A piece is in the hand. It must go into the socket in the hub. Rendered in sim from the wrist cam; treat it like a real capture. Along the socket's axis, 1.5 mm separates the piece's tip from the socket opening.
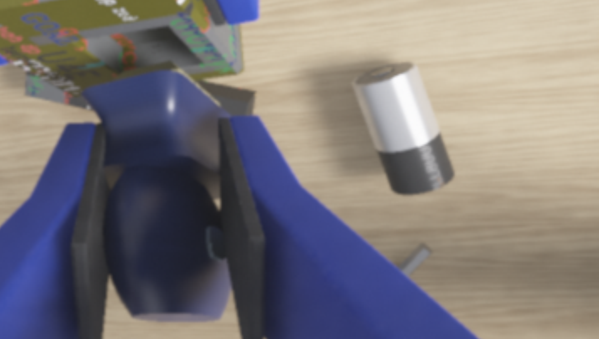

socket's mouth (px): x=142, y=54
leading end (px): x=161, y=77
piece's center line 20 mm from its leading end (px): x=168, y=179
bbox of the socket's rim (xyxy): [73, 26, 204, 77]
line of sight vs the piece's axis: 67 deg
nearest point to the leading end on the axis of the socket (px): x=143, y=62
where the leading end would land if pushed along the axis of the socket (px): x=160, y=70
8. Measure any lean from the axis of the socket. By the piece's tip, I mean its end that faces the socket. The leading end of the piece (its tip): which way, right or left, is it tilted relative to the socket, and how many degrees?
Left, 2°
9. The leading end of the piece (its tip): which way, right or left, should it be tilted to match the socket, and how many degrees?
Right, 2°
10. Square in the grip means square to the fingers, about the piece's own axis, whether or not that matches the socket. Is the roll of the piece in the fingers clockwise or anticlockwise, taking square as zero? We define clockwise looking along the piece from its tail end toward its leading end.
anticlockwise
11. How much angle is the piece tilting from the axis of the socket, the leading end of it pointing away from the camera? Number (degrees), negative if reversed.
+6
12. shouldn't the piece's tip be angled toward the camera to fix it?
yes
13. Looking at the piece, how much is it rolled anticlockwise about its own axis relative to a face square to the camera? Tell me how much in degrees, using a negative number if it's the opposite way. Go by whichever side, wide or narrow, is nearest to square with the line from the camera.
+22
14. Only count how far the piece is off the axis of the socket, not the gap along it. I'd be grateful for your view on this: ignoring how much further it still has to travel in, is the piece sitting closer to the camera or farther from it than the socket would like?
farther
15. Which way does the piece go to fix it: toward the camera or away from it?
Toward the camera, 9 mm.
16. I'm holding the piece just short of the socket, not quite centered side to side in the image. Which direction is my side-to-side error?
Rightward.
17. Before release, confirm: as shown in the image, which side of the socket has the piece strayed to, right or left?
Right
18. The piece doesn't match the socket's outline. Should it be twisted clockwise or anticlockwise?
clockwise
